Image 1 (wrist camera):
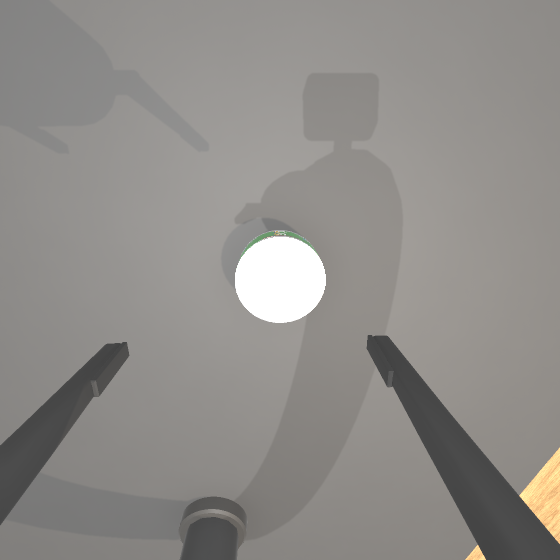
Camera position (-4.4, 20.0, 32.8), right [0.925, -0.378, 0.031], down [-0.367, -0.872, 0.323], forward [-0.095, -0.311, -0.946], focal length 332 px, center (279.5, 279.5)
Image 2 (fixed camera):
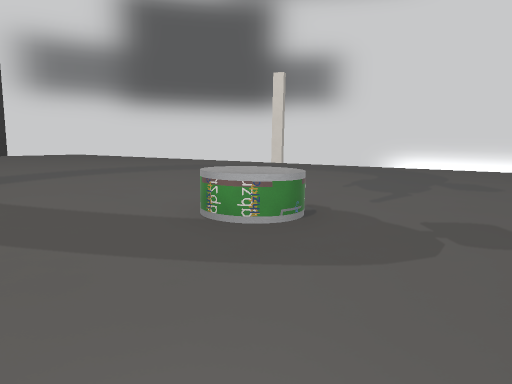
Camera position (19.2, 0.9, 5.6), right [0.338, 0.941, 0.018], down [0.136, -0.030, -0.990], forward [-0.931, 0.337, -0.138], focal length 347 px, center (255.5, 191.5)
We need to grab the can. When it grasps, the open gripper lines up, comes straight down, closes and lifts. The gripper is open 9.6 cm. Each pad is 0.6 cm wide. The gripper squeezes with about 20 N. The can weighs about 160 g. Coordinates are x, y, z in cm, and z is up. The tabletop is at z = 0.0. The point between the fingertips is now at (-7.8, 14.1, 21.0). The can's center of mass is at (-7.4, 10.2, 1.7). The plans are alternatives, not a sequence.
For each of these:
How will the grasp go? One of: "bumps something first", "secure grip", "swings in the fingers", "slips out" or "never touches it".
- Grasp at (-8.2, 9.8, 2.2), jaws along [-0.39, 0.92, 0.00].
secure grip
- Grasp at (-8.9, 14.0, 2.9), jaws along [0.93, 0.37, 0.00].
slips out
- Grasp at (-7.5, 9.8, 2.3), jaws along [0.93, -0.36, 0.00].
secure grip
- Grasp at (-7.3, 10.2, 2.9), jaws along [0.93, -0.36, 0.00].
secure grip
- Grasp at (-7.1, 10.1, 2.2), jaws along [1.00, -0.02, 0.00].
secure grip
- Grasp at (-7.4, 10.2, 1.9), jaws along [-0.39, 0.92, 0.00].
secure grip
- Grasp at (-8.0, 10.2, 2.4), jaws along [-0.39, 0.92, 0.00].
secure grip
